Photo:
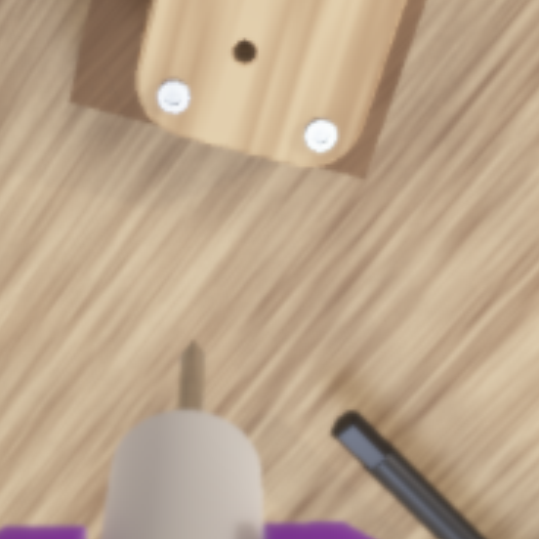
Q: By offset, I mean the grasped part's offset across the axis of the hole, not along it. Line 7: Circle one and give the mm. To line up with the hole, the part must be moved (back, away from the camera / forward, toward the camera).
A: Forward, toward the camera, 1.9 mm
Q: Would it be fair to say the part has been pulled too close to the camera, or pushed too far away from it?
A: pushed
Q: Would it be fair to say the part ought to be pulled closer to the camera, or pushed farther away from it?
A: pulled
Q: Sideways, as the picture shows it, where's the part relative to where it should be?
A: Too far left
